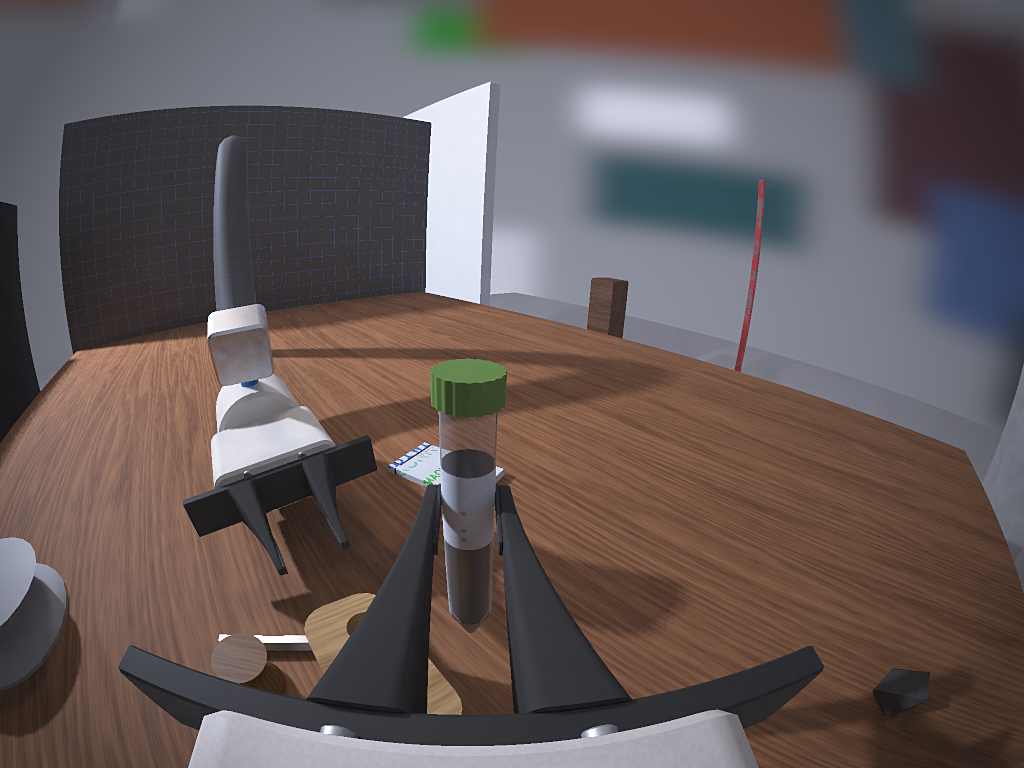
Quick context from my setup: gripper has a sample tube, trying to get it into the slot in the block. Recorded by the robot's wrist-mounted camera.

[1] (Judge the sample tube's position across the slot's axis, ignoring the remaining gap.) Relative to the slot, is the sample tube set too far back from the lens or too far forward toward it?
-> Too far forward toward the lens, 16 mm.

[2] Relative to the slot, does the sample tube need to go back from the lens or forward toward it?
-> Back from the lens, 16 mm.

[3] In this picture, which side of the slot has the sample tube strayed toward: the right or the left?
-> It has strayed toward the right.

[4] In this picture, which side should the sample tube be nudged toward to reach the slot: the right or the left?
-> It should be nudged toward the left.
